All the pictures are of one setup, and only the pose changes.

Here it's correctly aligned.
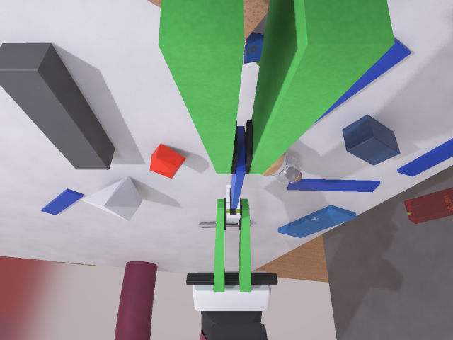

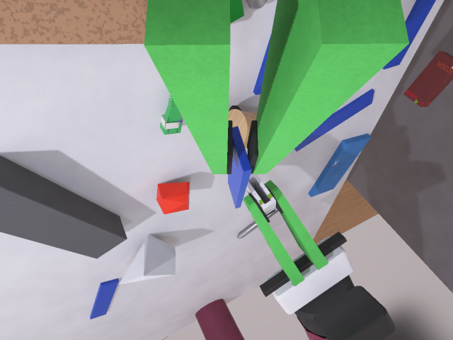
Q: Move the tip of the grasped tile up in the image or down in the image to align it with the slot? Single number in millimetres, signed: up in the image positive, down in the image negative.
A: 4.1

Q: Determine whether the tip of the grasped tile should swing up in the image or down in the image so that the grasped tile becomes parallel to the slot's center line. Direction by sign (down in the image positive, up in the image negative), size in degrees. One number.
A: -1
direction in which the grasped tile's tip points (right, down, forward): [0.01, 0.26, 0.96]

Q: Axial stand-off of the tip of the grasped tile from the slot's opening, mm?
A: Hard to tell from nearly end-on: probably 0 to 11 mm. A look from the side would help.

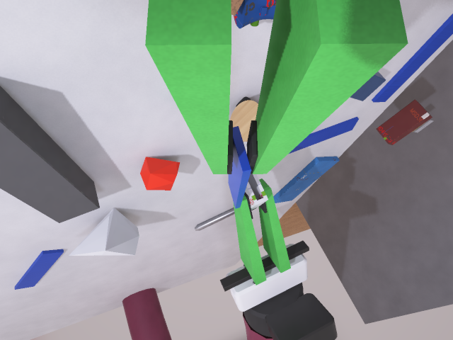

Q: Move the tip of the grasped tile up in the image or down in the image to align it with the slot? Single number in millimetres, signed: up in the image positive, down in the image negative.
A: 7.4

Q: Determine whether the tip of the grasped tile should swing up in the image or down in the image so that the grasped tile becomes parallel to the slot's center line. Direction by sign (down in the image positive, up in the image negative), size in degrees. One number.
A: -1
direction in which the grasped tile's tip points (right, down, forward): [0.01, 0.26, 0.96]

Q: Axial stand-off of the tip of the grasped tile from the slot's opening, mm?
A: Hard to tell at this size: probably 0 to 6 mm. A closer look would settle it.

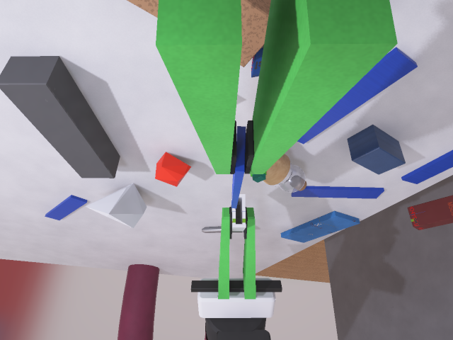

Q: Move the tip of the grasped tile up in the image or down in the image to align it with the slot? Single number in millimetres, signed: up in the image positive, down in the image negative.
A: -7.4

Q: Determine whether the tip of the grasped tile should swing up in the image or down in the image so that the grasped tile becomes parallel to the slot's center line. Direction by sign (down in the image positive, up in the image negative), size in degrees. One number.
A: 0
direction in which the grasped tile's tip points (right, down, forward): [0.01, 0.26, 0.96]

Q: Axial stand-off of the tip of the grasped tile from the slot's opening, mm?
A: Hard to tell from nearly end-on: probably 8 to 34 mm. A look from the side would help.
